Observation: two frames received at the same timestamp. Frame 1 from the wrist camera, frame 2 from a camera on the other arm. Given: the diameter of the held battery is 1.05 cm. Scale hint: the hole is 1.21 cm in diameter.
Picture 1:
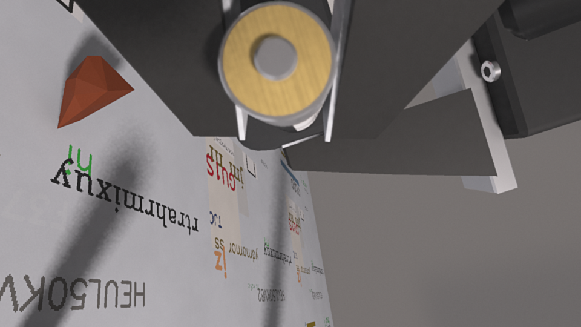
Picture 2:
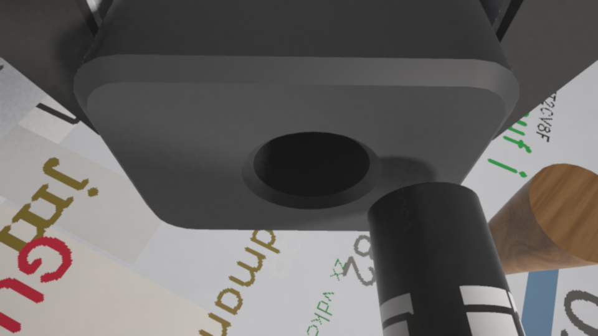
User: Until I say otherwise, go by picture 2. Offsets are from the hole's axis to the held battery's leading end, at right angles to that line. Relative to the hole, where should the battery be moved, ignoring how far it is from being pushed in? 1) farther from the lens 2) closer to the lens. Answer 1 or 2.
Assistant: 2
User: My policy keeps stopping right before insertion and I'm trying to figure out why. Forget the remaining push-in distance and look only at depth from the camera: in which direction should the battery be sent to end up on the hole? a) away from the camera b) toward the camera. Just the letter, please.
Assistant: b
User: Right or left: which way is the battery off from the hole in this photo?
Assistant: It's off to the right.
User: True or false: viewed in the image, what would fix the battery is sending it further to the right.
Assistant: False
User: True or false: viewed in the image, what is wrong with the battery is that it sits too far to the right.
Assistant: True
